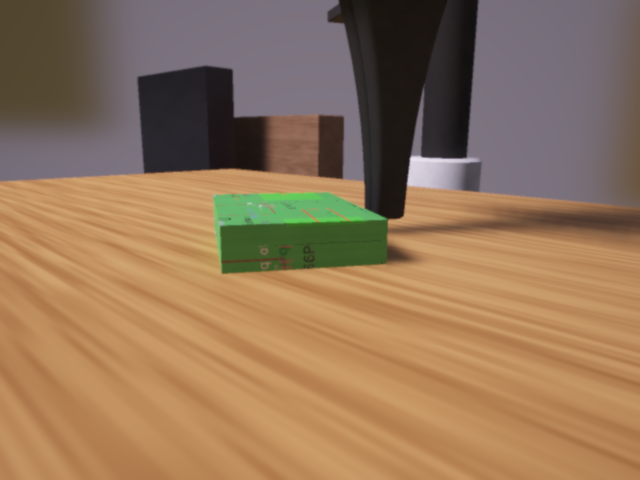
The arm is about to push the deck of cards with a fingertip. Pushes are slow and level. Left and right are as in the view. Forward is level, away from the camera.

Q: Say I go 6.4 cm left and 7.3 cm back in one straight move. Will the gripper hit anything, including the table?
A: Yes.
